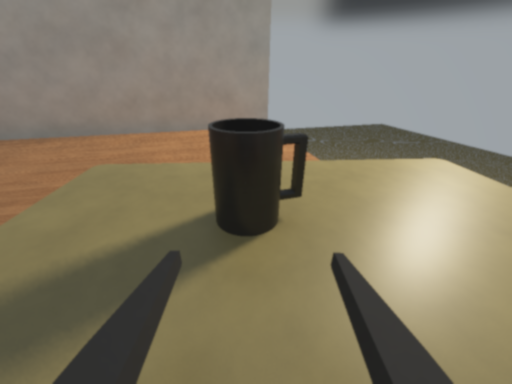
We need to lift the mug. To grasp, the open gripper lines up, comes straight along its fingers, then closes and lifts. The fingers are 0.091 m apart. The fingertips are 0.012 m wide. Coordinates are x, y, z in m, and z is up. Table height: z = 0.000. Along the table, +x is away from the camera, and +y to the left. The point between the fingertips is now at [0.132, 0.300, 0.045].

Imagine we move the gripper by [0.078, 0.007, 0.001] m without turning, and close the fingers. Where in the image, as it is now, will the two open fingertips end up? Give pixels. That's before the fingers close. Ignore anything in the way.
[197, 195] and [298, 196]

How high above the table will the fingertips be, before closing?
0.046 m

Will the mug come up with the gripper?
No
